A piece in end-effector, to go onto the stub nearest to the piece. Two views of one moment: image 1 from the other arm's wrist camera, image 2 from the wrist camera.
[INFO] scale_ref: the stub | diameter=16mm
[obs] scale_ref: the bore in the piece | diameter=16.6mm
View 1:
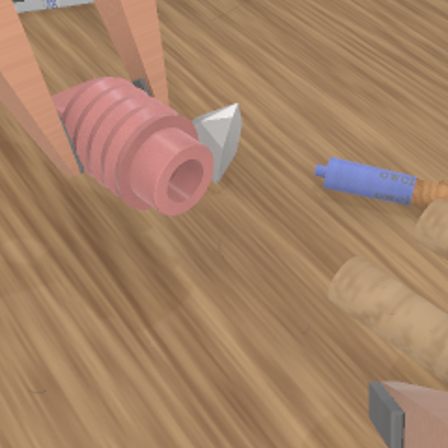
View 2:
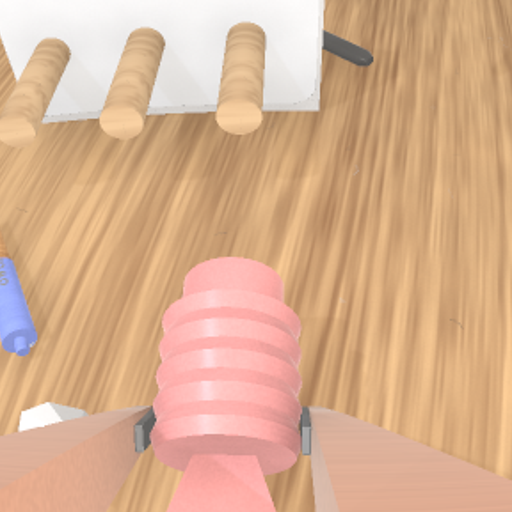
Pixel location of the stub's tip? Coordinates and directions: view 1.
(345, 279)

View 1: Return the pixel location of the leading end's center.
(185, 181)

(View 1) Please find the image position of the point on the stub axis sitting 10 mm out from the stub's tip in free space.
(320, 262)

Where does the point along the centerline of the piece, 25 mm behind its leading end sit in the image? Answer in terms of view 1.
(138, 148)

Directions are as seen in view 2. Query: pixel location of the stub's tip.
(238, 117)

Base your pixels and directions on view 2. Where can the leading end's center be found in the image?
(233, 286)

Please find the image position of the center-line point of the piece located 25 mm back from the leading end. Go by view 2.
(229, 367)

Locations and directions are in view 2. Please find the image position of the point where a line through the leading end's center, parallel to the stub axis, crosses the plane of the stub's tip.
(244, 122)

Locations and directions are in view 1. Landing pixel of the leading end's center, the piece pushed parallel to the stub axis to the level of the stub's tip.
(340, 288)

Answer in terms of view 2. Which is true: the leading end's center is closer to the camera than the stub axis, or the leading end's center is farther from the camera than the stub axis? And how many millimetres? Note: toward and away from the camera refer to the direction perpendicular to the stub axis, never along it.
2.2 mm farther

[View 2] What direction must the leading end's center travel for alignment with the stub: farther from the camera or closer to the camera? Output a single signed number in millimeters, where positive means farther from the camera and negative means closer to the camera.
-2.2

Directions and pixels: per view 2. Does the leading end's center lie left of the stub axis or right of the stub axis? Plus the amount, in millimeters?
2.2 mm right
